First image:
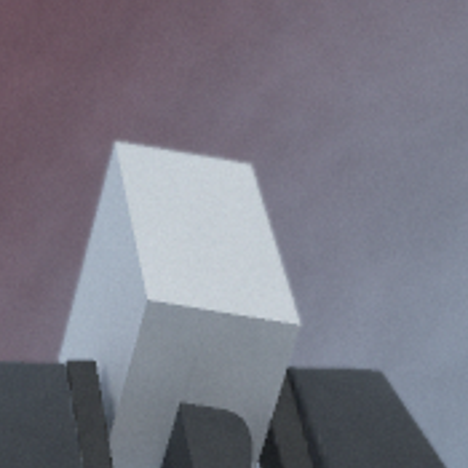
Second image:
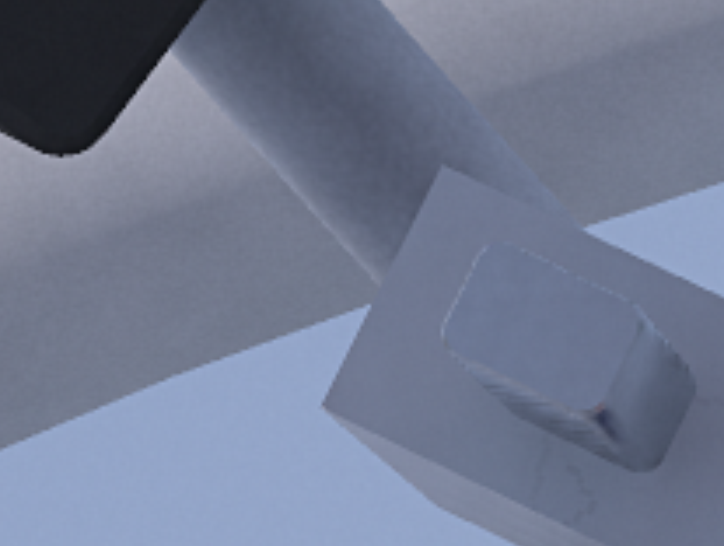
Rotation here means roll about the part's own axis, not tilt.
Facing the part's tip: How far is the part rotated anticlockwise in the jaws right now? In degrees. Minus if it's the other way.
9

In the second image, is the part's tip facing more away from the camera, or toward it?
toward

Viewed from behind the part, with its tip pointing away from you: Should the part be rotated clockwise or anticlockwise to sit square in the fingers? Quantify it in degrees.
9 degrees anticlockwise

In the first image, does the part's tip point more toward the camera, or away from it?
away
